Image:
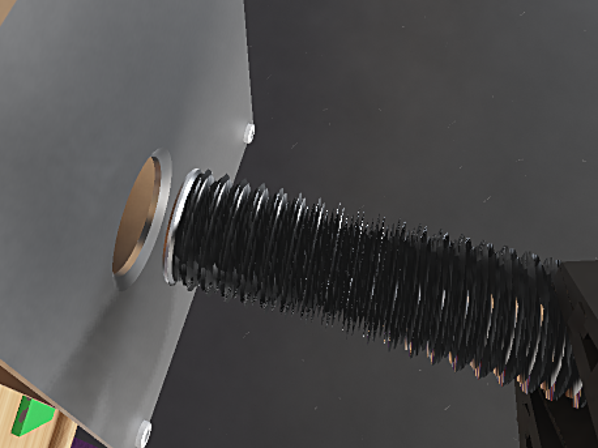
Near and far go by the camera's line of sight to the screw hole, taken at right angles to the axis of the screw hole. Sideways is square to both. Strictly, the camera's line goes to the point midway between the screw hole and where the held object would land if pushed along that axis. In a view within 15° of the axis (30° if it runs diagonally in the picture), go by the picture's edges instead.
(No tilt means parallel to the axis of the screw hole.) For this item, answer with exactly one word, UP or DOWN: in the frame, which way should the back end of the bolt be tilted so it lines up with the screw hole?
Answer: DOWN

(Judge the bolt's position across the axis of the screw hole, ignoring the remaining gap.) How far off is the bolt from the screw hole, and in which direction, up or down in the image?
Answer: 0.9 mm up

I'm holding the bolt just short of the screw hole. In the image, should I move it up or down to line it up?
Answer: down

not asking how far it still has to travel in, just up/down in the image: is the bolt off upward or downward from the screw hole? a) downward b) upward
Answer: b
